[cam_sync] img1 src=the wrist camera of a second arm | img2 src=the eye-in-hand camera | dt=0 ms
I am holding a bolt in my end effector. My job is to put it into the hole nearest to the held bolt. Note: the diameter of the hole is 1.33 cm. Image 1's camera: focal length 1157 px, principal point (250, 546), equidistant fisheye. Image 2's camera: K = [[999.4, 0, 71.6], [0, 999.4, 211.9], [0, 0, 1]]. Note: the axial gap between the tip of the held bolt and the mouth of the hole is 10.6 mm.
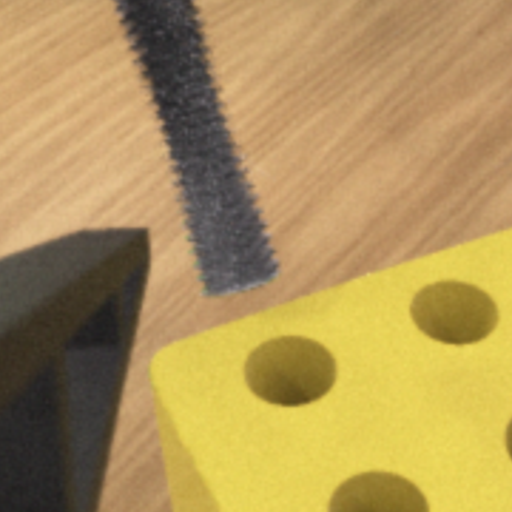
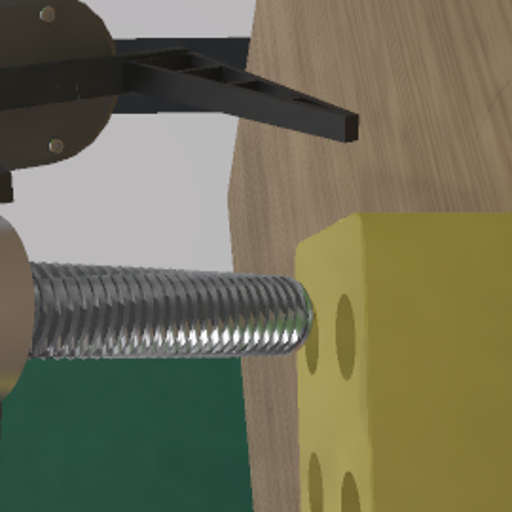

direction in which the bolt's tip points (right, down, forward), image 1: [0.28, 0.89, 0.35]
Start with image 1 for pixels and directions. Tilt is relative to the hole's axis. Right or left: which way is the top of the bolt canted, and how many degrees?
Left, 14 degrees
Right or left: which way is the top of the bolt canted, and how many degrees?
Left, 14 degrees
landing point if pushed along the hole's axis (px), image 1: (246, 338)
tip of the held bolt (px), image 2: (284, 315)
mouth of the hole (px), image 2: (345, 337)
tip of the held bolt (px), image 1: (243, 286)
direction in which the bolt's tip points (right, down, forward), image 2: [0.81, 0.07, 0.58]
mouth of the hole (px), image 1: (290, 370)
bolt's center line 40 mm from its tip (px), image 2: (60, 310)
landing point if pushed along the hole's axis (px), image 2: (357, 315)
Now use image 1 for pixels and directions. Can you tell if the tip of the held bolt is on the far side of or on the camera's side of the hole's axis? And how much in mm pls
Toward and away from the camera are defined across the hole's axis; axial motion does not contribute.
far side, 6.6 mm
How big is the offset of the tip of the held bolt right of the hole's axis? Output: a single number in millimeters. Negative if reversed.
-6.0
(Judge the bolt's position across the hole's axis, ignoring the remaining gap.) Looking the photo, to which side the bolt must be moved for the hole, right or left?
Right
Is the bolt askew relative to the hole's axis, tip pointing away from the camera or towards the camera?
towards
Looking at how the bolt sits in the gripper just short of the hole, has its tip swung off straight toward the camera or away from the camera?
Its tip has swung 36° toward the camera.
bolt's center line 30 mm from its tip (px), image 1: (179, 78)
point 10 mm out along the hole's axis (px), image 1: (289, 321)
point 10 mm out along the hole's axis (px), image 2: (279, 336)
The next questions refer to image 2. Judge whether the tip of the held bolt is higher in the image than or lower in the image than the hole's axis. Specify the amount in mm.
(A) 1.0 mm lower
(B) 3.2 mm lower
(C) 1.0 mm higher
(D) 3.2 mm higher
D
